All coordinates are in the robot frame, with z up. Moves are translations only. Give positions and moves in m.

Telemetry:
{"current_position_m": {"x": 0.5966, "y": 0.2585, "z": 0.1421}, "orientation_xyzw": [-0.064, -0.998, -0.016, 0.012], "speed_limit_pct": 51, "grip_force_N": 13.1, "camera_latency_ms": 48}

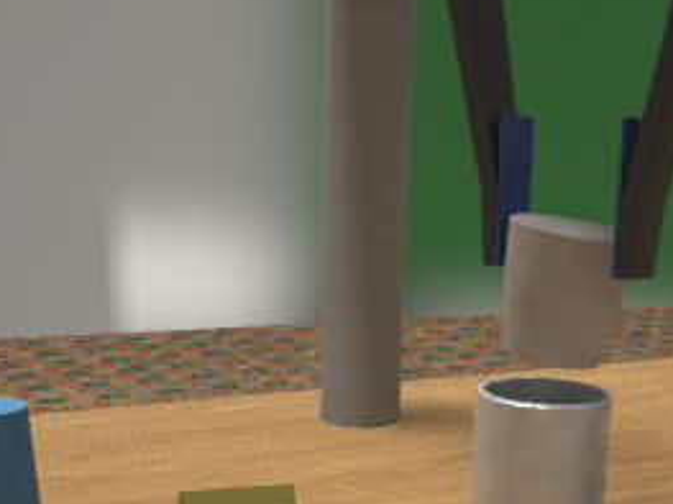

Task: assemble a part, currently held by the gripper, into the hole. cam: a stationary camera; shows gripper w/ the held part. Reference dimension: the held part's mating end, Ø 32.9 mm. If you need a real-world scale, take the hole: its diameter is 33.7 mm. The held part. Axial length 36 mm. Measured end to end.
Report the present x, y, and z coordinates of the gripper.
{"x": 0.5966, "y": 0.2585, "z": 0.1421}
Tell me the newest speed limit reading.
51%
